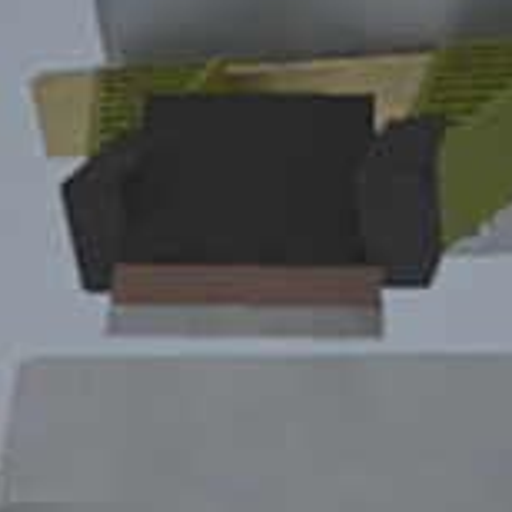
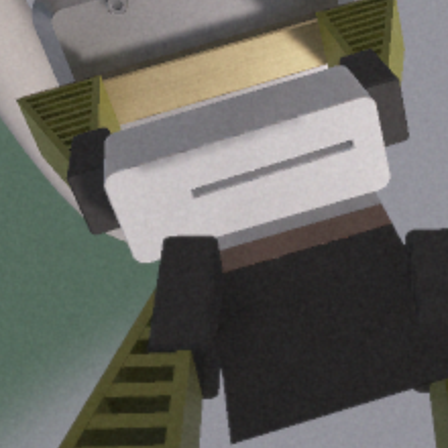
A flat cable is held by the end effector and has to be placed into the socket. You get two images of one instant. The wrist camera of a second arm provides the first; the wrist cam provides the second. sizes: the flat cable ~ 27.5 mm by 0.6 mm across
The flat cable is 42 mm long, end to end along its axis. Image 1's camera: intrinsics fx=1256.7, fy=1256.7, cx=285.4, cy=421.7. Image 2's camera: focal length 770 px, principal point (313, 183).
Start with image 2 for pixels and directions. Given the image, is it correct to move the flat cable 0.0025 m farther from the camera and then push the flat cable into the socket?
Not yet. That move goes the wrong way. Tilt the flat cable's back end 2 deg right, pivoting on its tip. Shift the flat cable 0.0025 m closer to the camera. Then push it straight in.

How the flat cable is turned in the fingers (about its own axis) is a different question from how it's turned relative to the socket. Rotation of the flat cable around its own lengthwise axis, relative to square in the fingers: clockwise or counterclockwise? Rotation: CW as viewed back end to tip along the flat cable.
counterclockwise
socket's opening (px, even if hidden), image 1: (242, 414)
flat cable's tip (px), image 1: (244, 336)
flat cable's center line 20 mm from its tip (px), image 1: (252, 207)
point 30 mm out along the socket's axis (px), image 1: (245, 203)
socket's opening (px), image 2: (272, 168)
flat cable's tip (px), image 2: (291, 216)
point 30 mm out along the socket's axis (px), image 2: (312, 265)
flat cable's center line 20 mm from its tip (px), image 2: (315, 291)
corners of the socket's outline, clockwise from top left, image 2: (190, 190), (351, 140), (353, 147), (193, 197)
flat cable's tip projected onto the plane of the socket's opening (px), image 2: (276, 181)
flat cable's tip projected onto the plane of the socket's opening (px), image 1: (242, 432)
